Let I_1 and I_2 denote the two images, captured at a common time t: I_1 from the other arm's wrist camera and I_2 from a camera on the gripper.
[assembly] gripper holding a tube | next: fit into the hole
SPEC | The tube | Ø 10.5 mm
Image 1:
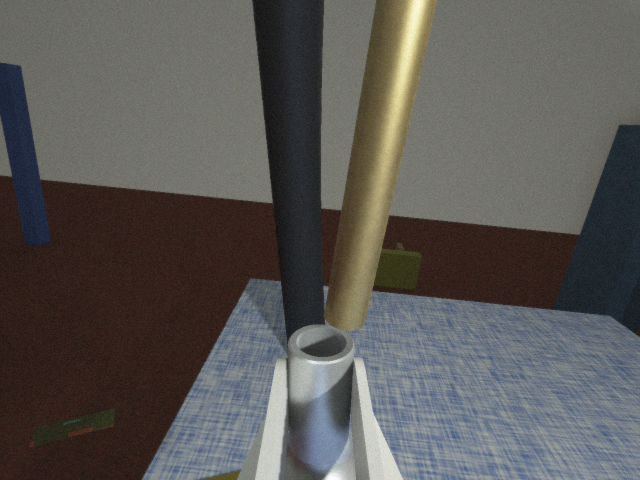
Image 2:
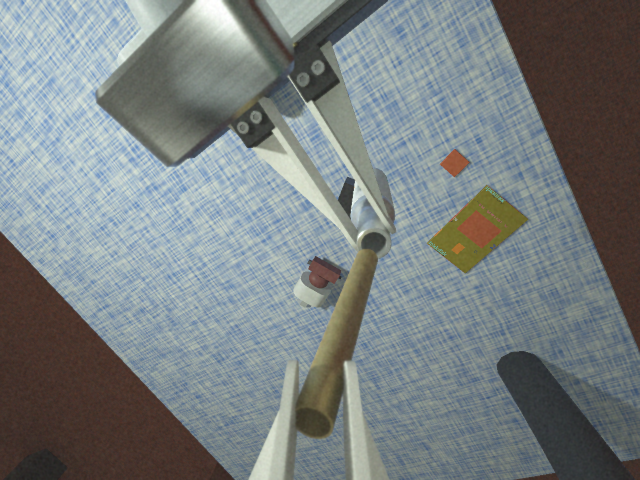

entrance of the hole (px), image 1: [321, 341]
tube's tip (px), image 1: [344, 317]
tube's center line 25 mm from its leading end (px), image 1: [362, 225]
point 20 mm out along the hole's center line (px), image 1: [323, 267]
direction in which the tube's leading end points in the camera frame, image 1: [-0.13, 0.91, 0.39]
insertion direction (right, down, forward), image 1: [-0.02, 0.95, 0.31]
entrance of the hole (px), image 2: [373, 244]
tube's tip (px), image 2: [366, 259]
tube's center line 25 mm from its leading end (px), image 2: [358, 284]
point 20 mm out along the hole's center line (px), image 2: [374, 262]
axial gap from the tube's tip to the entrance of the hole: 5.3 mm
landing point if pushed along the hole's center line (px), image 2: [366, 254]
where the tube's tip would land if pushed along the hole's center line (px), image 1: [343, 335]
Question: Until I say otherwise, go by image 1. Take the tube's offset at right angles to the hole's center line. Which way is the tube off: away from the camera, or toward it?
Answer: away
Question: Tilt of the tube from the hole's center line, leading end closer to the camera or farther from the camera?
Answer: farther
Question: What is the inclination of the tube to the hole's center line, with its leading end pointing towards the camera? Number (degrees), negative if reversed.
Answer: -5
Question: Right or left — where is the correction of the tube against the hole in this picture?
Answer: Left
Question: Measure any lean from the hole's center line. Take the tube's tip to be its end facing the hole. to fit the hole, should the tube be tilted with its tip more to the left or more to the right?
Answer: right
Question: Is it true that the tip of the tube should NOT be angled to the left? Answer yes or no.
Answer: yes
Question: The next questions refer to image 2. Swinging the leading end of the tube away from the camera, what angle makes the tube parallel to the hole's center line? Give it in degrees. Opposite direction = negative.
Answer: -1
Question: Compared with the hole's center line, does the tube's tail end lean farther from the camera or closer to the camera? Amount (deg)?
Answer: 1 deg closer
